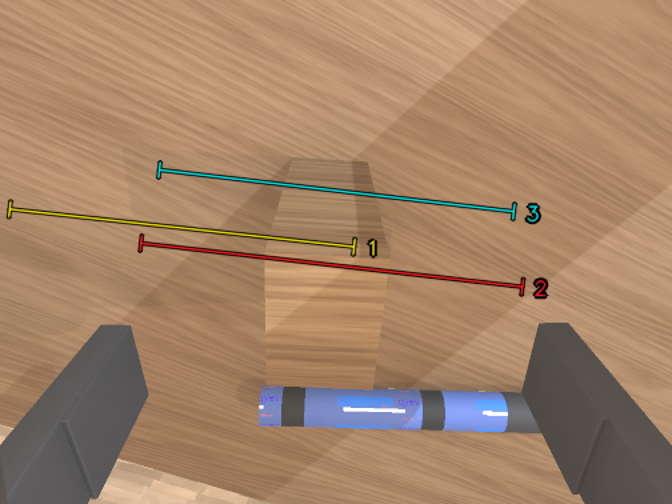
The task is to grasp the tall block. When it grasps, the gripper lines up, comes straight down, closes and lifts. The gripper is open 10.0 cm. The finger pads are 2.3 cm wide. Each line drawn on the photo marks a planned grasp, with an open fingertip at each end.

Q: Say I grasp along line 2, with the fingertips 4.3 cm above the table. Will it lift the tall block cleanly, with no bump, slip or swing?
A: Yes.
